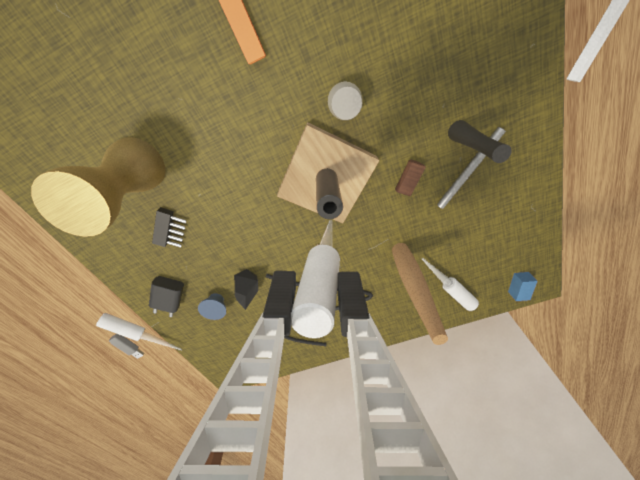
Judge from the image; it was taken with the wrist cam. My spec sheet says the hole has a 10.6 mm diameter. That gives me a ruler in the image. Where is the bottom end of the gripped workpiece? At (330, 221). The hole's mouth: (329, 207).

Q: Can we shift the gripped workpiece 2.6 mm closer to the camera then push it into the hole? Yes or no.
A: No. Swing the gripped workpiece's rear end 6 degrees right and 7 degrees farther from the camera, pivoting on its tip. Then make that move, and guide it straight in.
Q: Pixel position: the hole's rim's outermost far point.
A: (330, 213)
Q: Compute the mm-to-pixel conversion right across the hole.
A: 1.3
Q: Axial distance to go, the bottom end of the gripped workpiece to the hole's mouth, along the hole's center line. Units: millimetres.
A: 16.0 mm
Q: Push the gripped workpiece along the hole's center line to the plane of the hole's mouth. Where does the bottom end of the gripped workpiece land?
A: (329, 210)
